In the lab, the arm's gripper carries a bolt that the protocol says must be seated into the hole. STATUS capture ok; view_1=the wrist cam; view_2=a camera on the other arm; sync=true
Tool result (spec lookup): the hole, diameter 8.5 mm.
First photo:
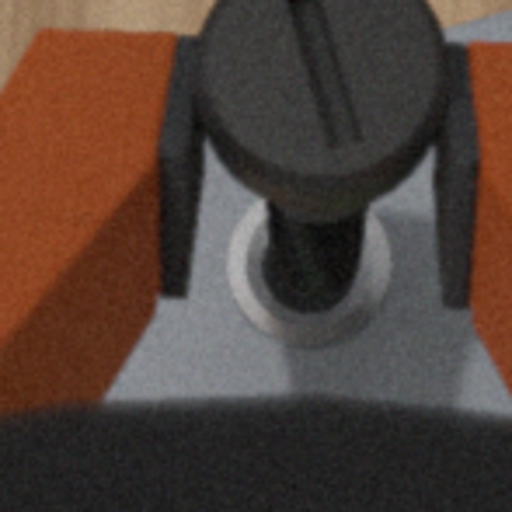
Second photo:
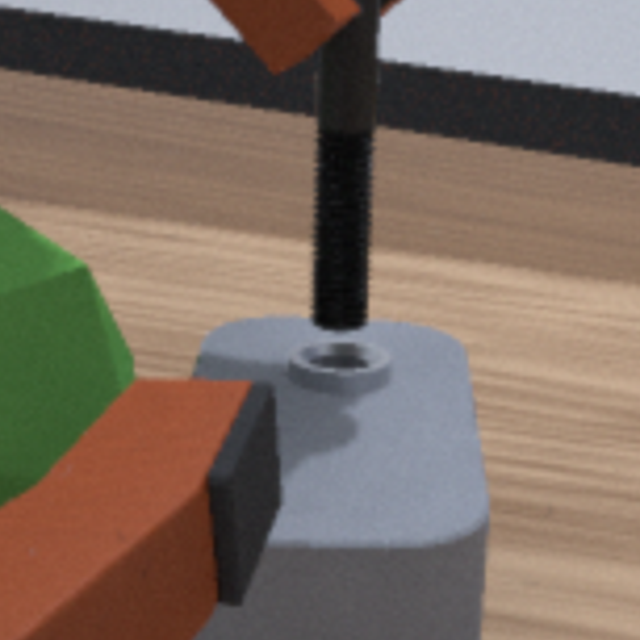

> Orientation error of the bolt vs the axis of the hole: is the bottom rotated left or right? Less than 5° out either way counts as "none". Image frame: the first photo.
none

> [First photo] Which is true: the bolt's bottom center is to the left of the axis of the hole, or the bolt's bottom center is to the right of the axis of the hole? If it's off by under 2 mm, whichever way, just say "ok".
ok

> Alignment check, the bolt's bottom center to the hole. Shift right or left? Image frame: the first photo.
Left

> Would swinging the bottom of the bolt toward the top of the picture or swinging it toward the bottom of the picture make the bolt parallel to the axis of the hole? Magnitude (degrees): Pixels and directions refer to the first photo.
0.5° up

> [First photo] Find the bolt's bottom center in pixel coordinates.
[316, 252]

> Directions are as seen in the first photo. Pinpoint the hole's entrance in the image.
[309, 262]

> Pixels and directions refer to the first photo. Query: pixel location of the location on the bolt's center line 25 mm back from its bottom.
[318, 178]

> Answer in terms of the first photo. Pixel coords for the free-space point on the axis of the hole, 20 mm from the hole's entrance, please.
[302, 211]

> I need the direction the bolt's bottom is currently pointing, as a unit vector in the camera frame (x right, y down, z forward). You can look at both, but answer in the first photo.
[0.03, 0.31, 0.95]

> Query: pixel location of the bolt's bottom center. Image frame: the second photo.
[339, 322]

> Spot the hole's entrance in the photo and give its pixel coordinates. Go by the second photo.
[340, 355]

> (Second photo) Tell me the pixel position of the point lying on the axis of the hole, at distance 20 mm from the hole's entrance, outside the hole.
[345, 214]

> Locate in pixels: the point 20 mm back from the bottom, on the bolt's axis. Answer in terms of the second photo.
[343, 179]

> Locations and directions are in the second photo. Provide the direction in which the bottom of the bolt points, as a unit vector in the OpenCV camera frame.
[-0.08, 0.92, 0.39]

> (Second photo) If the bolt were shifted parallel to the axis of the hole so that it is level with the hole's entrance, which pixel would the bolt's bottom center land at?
[337, 357]

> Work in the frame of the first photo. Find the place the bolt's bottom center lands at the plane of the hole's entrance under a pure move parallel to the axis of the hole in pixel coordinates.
[317, 264]
